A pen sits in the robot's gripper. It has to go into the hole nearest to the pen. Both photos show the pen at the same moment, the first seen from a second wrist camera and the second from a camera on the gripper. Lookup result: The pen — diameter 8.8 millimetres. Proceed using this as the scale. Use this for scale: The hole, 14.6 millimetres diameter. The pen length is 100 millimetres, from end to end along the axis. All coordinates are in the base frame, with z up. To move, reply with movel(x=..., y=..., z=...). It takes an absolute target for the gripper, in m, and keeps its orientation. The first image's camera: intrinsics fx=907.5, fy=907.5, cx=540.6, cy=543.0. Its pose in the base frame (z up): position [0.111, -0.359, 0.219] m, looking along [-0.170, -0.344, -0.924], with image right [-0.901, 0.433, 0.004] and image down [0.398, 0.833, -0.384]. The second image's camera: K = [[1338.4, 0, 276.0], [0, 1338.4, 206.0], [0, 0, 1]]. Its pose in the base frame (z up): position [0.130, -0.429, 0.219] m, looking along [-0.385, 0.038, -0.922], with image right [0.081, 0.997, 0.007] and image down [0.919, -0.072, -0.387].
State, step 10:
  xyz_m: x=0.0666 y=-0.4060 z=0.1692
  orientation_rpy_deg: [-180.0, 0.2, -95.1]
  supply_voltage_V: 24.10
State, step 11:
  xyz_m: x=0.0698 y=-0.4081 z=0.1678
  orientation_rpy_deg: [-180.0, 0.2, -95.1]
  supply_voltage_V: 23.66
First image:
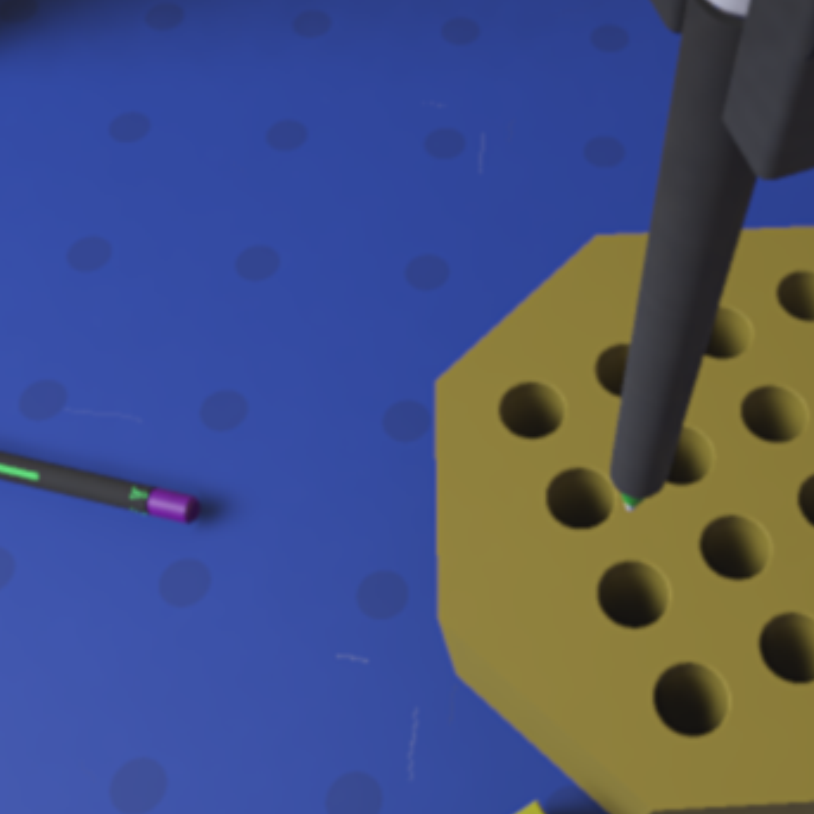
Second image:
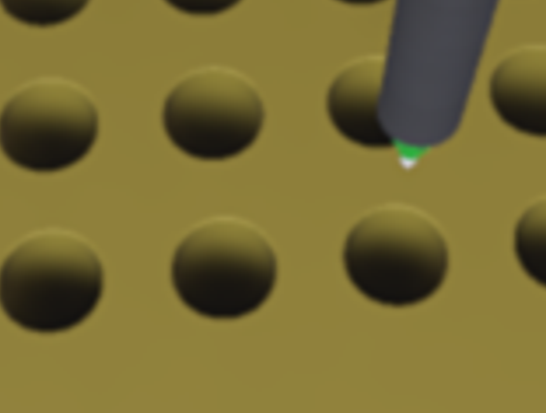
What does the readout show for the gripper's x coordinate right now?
0.0698
